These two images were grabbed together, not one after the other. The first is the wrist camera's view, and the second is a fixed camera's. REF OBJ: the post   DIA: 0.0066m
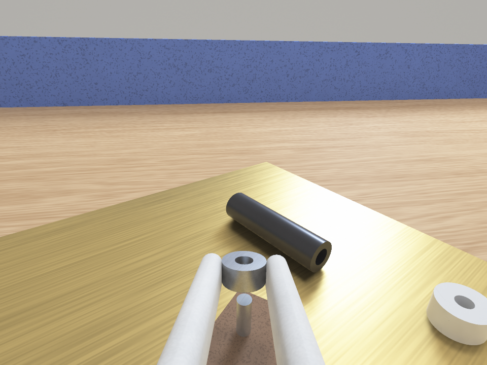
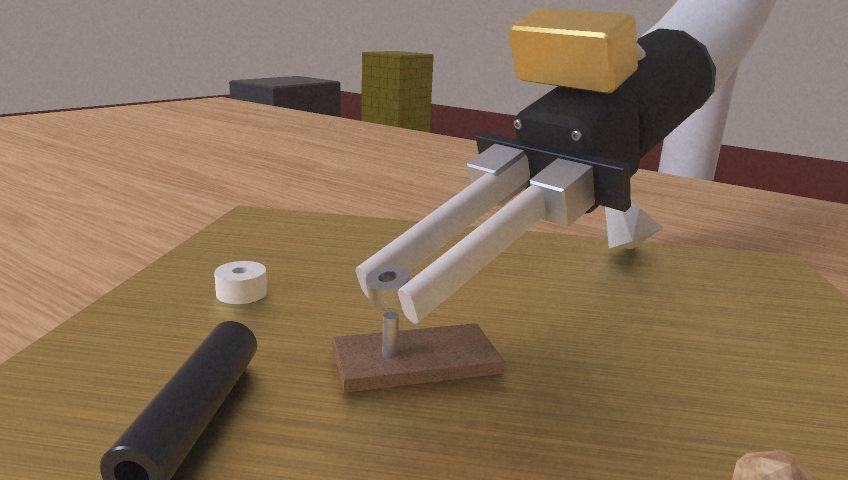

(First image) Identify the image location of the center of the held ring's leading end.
(243, 281)
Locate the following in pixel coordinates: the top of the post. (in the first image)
(244, 299)
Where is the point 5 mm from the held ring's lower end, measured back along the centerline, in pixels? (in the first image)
(243, 269)
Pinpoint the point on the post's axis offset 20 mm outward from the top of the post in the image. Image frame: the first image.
(245, 262)
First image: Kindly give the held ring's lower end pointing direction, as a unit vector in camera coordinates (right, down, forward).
[-0.02, 0.98, 0.20]
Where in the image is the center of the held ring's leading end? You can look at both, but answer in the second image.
(391, 295)
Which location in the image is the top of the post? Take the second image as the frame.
(391, 315)
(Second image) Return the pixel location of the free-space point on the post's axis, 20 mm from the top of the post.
(392, 271)
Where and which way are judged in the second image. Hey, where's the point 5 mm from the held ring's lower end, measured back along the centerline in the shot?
(389, 285)
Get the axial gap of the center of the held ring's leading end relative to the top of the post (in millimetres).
9.6
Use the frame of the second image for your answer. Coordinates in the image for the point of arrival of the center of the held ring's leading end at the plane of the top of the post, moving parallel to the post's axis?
(390, 316)
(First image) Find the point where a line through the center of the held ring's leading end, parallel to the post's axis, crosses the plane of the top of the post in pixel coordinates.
(243, 298)
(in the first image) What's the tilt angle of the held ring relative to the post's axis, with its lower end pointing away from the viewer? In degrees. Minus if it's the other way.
-14
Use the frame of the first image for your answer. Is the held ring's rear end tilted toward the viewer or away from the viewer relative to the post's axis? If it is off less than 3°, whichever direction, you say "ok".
away
